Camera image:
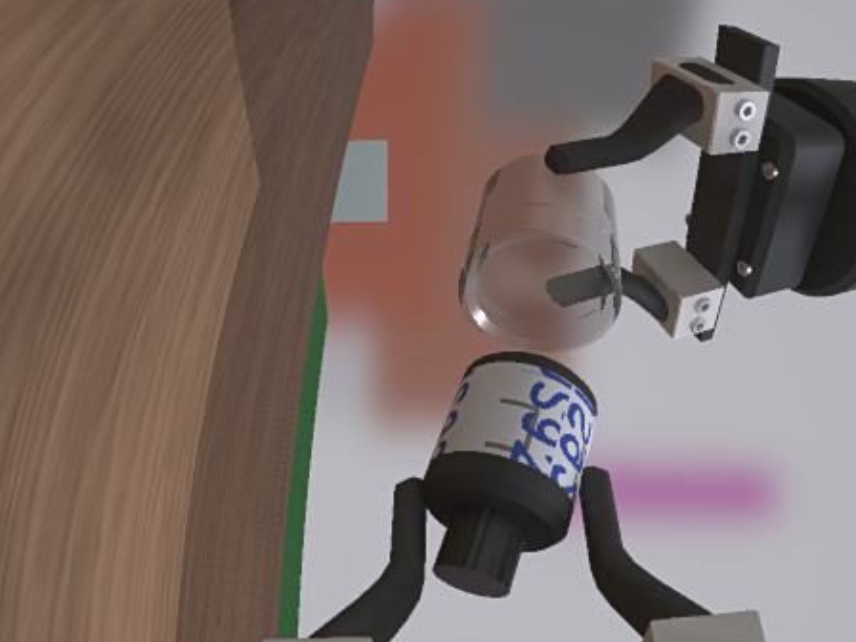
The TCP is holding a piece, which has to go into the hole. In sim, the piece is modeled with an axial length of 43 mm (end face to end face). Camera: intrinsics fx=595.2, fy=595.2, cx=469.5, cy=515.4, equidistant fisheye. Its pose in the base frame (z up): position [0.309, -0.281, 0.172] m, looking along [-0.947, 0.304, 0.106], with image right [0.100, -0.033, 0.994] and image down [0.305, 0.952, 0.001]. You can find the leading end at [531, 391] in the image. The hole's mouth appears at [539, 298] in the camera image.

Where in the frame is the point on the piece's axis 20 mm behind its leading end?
[506, 471]
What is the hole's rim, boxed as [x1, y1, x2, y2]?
[473, 244, 606, 345]
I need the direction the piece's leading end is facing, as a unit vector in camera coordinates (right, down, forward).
[0.30, -0.87, 0.39]
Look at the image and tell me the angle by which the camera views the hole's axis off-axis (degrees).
40
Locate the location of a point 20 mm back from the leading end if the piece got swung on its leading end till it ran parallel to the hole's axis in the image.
[523, 470]
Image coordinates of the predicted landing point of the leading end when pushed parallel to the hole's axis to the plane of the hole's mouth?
[538, 322]
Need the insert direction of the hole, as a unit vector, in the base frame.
[-0.71, -0.68, 0.19]
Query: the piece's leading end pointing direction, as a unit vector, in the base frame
[-0.60, -0.72, 0.33]
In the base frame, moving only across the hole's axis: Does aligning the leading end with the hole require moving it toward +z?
No
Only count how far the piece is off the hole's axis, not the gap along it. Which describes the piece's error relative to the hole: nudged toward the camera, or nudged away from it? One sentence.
It's nudged away from the camera.
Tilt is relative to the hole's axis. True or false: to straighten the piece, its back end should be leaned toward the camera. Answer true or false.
true
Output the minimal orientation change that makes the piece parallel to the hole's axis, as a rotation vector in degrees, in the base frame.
[5, -7, -6]
